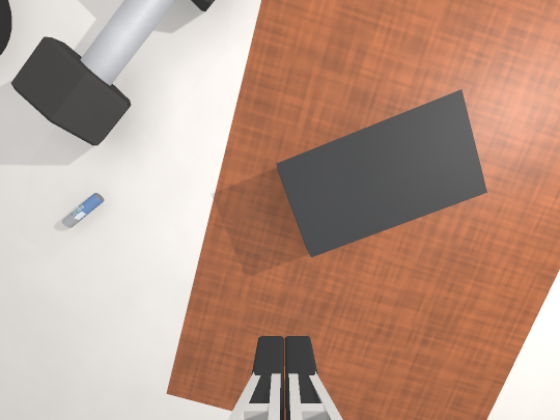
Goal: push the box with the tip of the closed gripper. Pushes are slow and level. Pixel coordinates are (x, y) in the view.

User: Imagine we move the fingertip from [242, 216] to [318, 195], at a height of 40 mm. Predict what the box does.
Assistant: It slides along with almost no turn.
